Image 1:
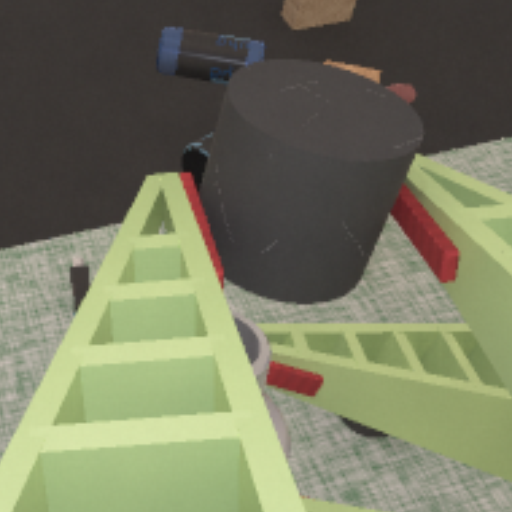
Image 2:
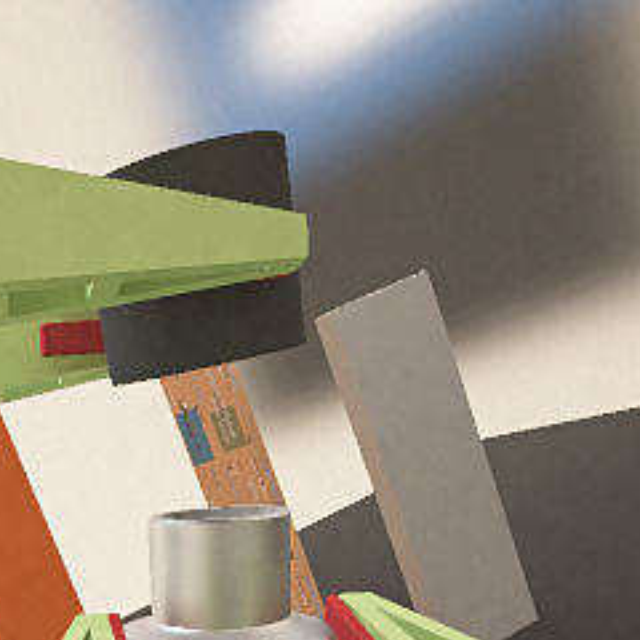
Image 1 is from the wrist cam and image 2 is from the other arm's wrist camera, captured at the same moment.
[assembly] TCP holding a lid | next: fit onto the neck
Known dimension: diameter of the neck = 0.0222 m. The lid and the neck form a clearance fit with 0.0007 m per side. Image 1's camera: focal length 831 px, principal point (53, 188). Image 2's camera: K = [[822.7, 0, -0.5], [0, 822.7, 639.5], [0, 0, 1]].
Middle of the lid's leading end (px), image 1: (275, 244)
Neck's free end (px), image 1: (208, 339)
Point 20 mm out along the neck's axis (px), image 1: (224, 243)
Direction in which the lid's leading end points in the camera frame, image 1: [-0.11, 0.80, 0.59]
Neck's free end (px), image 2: (217, 512)
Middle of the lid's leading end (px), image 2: (205, 365)
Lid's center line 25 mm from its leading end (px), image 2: (179, 177)
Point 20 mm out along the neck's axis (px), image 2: (214, 383)
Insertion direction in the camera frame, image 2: [0.08, 0.97, 0.23]
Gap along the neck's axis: 22.2 mm
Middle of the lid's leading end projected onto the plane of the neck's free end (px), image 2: (209, 518)
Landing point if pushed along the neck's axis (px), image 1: (253, 352)
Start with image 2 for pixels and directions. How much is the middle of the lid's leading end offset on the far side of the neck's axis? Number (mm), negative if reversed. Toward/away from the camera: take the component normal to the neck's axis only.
-7.9
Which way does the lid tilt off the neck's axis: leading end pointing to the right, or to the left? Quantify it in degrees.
Right, 6°
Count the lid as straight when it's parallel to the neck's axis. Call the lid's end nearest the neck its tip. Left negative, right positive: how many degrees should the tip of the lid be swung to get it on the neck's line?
-6°
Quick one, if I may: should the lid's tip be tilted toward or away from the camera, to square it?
Toward
